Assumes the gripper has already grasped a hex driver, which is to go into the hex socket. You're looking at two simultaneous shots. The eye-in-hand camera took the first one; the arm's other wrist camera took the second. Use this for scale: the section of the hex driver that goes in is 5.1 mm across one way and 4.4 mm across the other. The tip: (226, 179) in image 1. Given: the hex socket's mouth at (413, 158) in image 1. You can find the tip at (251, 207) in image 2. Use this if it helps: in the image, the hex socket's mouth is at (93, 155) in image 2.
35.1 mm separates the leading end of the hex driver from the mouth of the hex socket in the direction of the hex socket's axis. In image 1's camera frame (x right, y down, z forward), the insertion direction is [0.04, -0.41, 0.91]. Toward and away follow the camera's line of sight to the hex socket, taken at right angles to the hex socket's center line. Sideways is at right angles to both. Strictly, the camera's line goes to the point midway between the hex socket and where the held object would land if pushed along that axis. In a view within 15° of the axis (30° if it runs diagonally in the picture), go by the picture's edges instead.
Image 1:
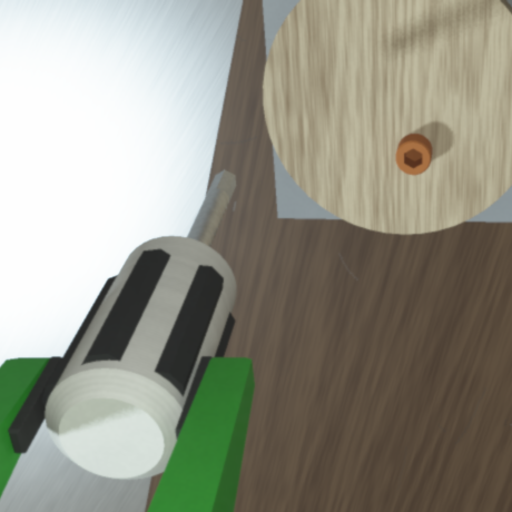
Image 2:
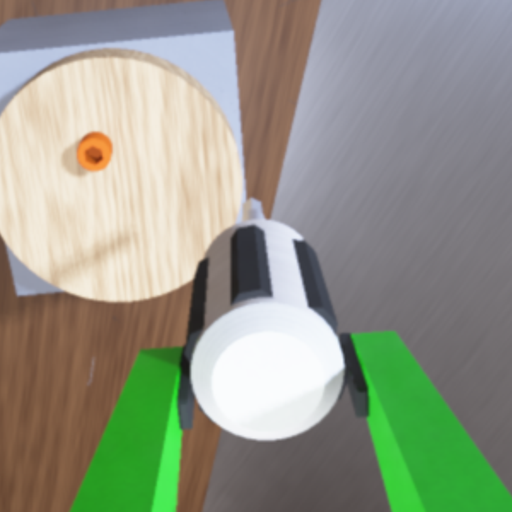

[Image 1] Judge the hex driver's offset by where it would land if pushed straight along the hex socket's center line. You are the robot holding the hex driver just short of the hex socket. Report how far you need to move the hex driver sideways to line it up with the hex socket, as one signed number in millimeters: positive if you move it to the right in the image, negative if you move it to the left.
+38.8 mm
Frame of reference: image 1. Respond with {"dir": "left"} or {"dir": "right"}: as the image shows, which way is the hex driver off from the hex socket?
{"dir": "left"}
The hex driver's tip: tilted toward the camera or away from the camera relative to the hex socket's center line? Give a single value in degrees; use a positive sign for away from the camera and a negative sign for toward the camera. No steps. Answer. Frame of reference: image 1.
-4
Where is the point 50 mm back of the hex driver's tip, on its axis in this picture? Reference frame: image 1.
(174, 296)
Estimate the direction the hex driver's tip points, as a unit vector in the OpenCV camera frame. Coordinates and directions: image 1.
[0.00, -0.51, 0.86]
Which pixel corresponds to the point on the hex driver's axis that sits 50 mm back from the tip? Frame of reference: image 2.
(258, 281)
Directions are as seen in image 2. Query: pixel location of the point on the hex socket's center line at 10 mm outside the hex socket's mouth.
(89, 167)
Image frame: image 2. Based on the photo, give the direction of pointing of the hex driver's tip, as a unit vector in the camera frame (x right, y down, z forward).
[0.02, -0.36, 0.93]
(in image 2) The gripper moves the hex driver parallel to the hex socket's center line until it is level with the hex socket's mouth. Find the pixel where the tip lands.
(242, 161)
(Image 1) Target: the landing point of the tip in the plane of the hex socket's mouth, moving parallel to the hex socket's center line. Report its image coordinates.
(258, 135)
